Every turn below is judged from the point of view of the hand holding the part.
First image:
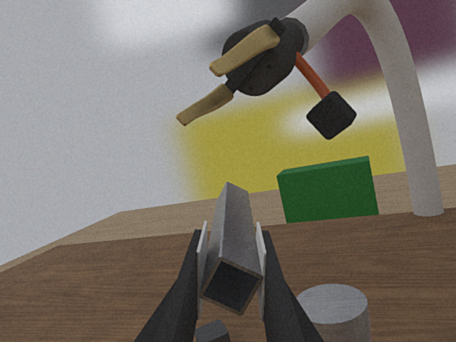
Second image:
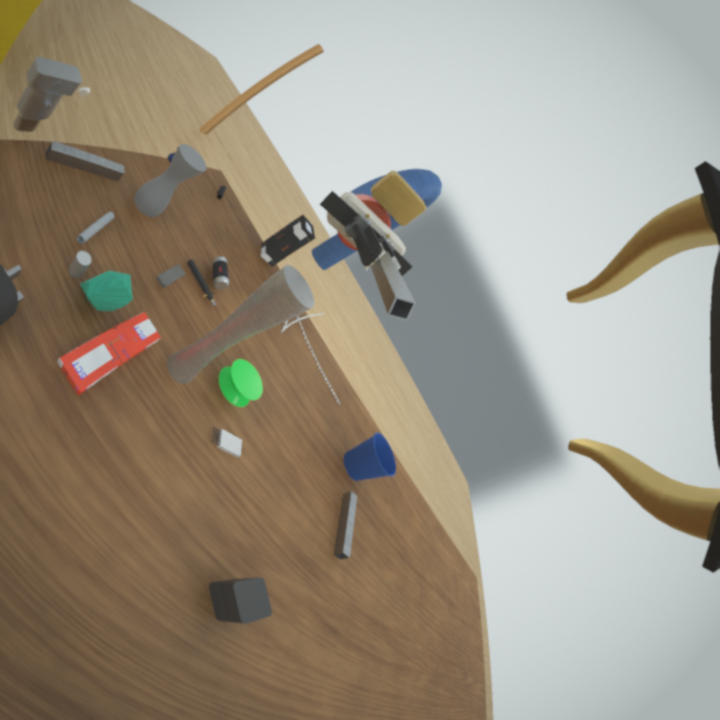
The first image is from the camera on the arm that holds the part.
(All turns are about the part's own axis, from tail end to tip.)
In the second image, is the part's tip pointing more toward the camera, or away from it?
toward
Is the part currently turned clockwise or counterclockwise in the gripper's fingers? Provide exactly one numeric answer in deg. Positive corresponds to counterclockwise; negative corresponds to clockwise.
-26
